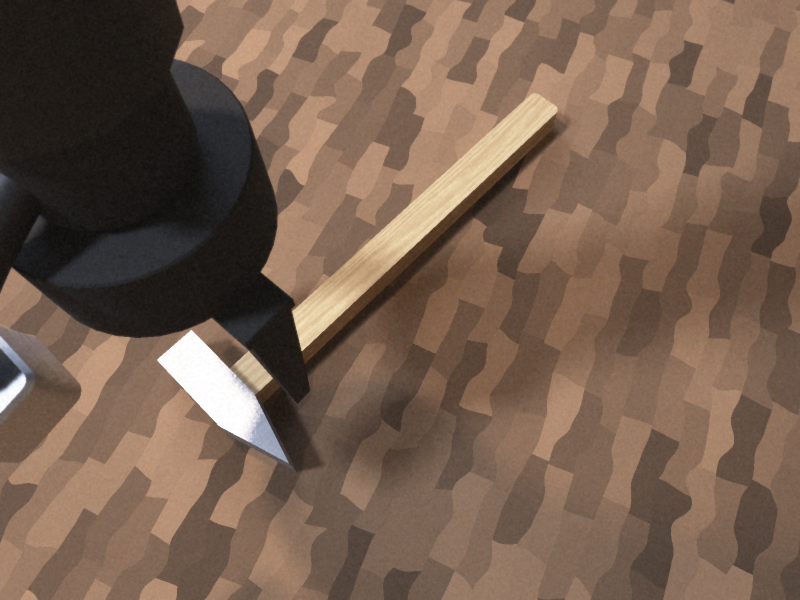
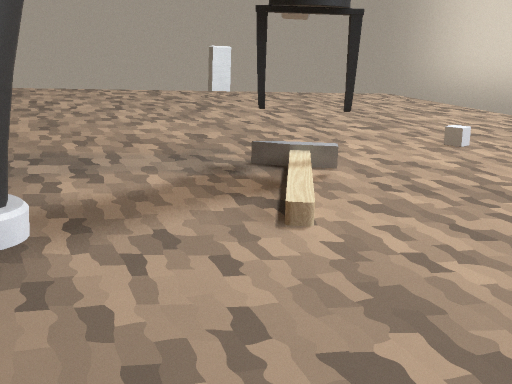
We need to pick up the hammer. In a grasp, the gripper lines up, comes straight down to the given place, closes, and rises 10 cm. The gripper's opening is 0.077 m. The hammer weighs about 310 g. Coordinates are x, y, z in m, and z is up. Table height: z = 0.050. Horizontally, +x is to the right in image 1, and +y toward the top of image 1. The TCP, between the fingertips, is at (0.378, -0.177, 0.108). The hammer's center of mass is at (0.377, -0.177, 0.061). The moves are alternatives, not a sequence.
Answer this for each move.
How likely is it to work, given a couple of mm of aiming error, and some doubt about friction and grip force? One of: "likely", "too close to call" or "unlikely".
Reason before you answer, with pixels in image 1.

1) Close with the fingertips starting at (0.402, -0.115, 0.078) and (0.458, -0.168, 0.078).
Open fingertips: (305, 248) and (411, 340)
Their height above the table: 0.028 m
Way in: clear.
Between the pads: nothing. They close 0.012 m short of it.
Answer: unlikely

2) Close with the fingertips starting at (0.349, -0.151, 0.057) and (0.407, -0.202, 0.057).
Open fingertips: (208, 327) and (310, 418)
Their height above the table: 0.007 m
Way in: clear.
The fingers overlap it by 0.010 m from their tips.
Width at the pads: 0.019 m
Once gripped, the pads press on it head-on.
Weight: about 310 g
Center of mass: (255, 369), 0.002 m horizontally from the middle of where it's gripped
The pads can hold that.
Answer: likely

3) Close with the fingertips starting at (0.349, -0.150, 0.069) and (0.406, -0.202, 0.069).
Open fingertips: (203, 314) and (305, 411)
Their height above the table: 0.019 m
Way in: clear.
Between the pads: nothing. They close 0.003 m short of it.
Answer: unlikely
